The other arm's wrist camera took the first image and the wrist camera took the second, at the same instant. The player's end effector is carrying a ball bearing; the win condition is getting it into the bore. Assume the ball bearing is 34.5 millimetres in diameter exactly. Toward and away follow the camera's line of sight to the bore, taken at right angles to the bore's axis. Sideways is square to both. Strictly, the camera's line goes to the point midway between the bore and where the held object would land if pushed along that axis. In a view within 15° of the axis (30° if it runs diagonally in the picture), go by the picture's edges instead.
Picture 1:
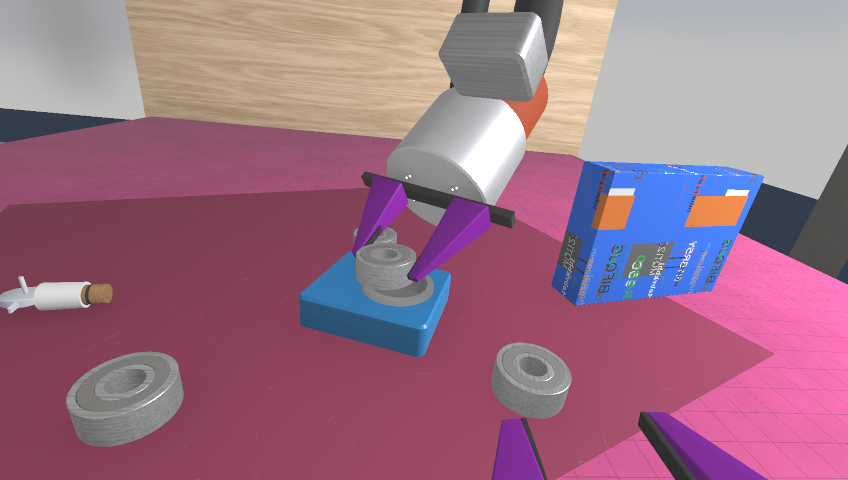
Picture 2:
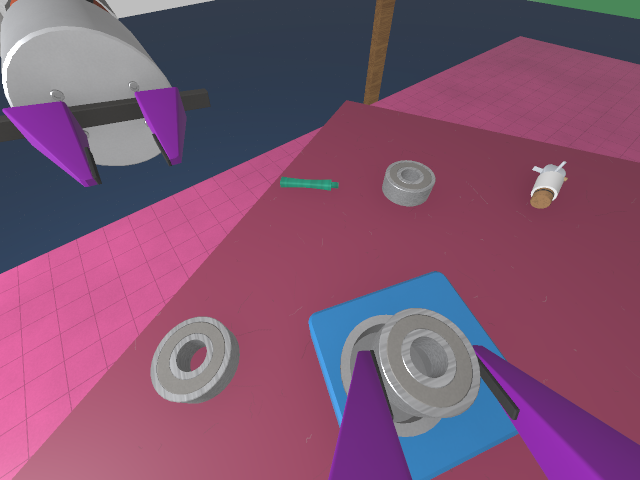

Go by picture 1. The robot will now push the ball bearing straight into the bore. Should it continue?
Not yet. Tilt the ball bearing's rear end 2.7° right and 2.1° closer to the camera, pivoting on its leading end. Shift the ball bearing 7 mm right and 4 mm closer to the camera. Then push it straight in.
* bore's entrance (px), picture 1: (397, 281)
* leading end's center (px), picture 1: (385, 275)
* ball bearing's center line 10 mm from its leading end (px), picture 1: (386, 260)
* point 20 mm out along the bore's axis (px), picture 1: (400, 250)
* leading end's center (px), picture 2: (414, 363)
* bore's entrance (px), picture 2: (394, 368)
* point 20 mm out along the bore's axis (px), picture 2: (408, 358)
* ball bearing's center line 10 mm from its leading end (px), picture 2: (424, 358)
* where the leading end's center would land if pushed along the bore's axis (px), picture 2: (413, 363)
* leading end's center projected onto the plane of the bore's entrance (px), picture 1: (385, 277)
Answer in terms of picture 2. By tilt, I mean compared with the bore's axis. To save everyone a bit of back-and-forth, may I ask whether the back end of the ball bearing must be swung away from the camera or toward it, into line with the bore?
Toward
